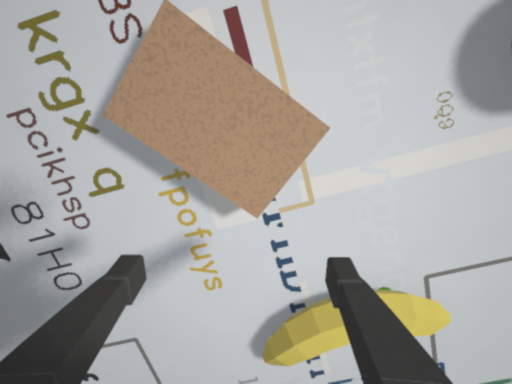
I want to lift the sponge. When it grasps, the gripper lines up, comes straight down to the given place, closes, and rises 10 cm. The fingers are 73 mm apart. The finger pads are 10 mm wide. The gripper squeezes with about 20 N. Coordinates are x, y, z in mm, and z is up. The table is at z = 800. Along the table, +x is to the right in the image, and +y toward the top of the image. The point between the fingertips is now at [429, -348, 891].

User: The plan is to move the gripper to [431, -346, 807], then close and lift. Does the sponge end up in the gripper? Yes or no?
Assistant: No
